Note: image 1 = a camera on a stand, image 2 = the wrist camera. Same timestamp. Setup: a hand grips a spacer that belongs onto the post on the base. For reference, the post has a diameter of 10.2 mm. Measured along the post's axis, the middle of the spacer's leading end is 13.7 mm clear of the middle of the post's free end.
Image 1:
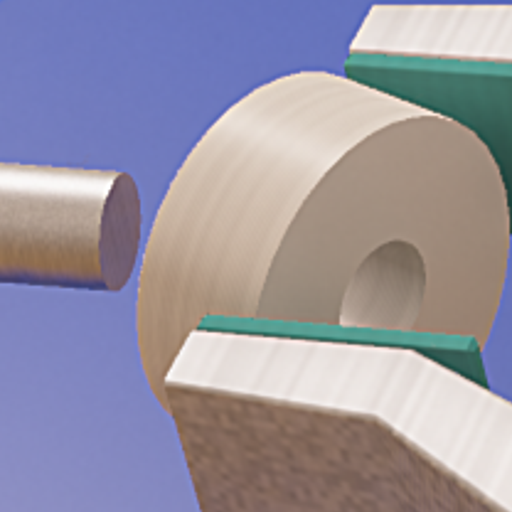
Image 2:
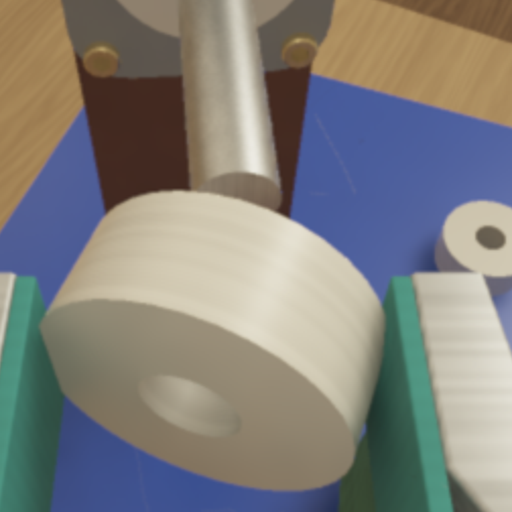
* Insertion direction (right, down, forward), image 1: [-0.98, -0.07, 0.18]
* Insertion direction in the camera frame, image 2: [-0.07, -0.87, 0.49]
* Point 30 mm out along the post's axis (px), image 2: (263, 451)
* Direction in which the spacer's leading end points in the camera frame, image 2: [0.35, -0.79, 0.50]
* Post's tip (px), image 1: (120, 232)

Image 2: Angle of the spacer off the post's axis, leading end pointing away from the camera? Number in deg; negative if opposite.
5.3

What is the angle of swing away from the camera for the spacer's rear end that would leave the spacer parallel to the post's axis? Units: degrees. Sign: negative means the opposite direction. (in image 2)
5.3

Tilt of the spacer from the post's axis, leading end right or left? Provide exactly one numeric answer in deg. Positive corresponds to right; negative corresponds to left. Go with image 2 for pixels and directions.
24.2
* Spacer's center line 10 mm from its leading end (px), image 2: (200, 383)
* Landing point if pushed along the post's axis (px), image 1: (115, 242)
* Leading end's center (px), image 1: (268, 254)
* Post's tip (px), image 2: (236, 202)

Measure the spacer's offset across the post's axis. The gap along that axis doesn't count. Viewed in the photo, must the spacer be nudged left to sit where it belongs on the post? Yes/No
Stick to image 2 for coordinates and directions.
No

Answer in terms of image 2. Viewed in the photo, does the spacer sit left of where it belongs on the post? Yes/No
Yes
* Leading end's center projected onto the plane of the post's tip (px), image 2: (224, 202)
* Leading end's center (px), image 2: (234, 304)
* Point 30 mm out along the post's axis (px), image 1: (459, 258)
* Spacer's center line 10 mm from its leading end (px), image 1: (357, 290)
